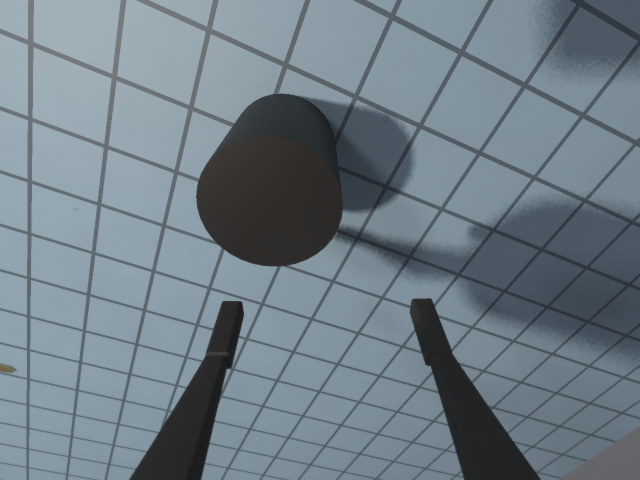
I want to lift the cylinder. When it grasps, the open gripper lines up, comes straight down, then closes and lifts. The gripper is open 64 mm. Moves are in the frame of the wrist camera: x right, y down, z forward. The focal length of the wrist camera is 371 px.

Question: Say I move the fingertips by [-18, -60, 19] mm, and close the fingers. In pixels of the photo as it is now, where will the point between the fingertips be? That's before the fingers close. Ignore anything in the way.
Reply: [284, 161]

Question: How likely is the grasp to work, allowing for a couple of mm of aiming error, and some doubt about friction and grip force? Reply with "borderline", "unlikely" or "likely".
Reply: likely

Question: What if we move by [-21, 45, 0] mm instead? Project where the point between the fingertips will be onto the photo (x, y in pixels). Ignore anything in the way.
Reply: [271, 423]

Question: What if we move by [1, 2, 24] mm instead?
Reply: [327, 302]

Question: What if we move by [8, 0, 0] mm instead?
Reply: [347, 306]
